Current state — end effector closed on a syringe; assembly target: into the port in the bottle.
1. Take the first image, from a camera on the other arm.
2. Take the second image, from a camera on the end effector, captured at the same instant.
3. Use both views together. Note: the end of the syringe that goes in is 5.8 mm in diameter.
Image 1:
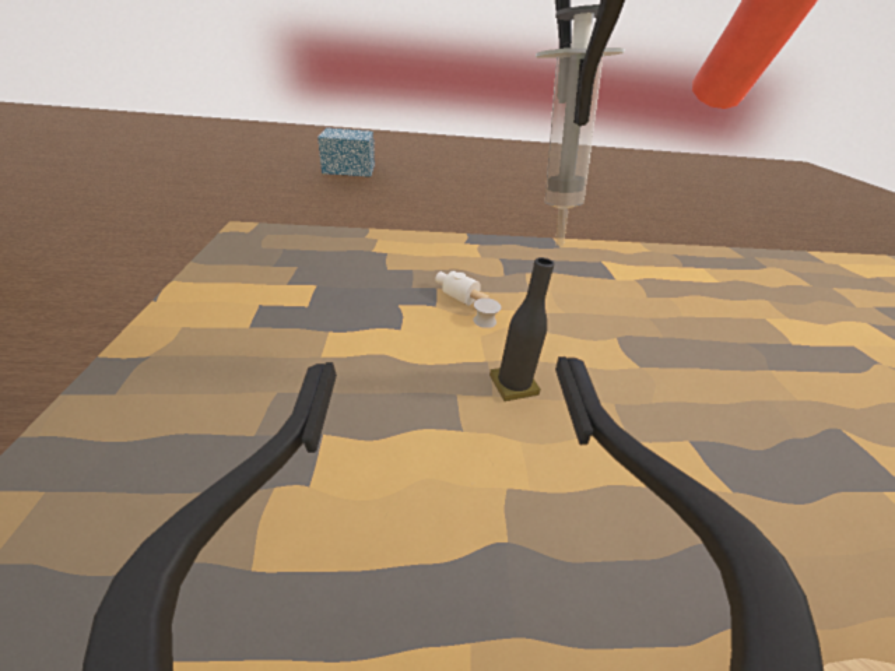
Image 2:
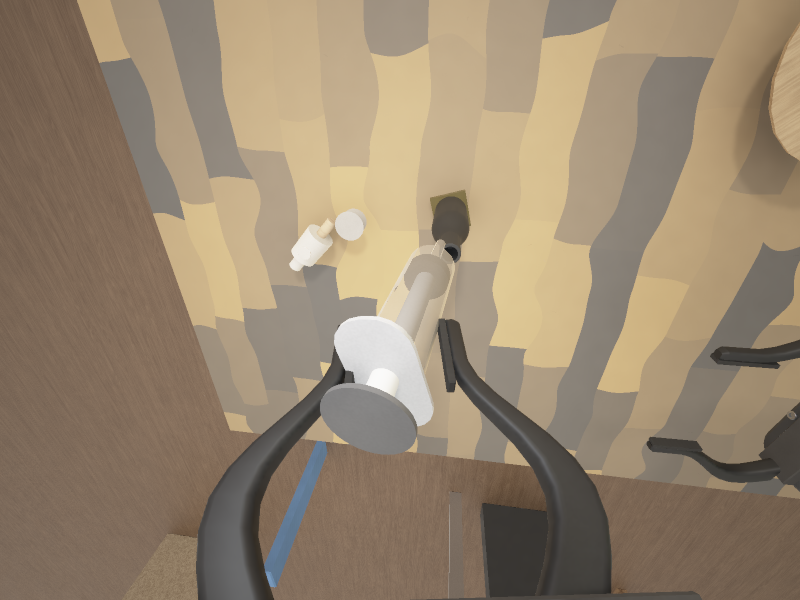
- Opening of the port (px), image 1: [544, 261]
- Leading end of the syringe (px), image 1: [559, 245]
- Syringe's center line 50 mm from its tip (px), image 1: [569, 152]
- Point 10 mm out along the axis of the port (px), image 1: [548, 245]
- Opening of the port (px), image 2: [449, 254]
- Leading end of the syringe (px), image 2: [440, 243]
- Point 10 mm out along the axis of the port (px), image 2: [449, 260]
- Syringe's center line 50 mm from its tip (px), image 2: [419, 296]
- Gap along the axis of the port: 8.2 mm
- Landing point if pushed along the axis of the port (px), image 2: [441, 238]
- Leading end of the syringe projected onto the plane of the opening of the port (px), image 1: [556, 258]
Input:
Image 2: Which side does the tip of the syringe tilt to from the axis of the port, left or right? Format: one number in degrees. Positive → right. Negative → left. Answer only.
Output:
7.8
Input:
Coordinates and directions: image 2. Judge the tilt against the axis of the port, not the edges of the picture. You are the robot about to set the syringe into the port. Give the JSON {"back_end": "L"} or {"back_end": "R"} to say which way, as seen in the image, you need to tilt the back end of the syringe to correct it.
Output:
{"back_end": "R"}
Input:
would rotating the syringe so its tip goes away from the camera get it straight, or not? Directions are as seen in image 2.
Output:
yes
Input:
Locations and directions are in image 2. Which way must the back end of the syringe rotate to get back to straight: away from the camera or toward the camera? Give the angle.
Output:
Toward the camera, 6.2°
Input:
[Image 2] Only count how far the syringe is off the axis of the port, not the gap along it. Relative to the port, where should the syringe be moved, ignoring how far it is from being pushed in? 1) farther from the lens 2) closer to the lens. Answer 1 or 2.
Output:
1
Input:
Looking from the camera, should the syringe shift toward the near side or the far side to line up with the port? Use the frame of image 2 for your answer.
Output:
Far side
